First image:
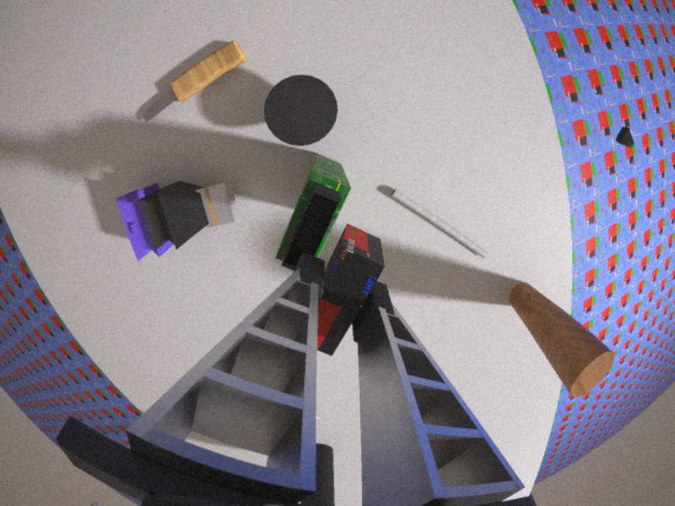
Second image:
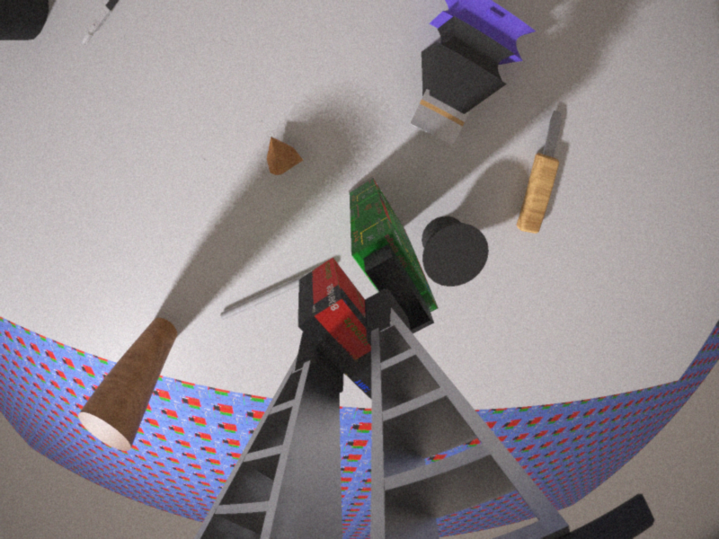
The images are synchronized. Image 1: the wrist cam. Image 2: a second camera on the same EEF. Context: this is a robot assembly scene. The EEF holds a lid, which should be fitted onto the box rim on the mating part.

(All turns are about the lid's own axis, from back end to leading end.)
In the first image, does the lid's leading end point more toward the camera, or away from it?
Away
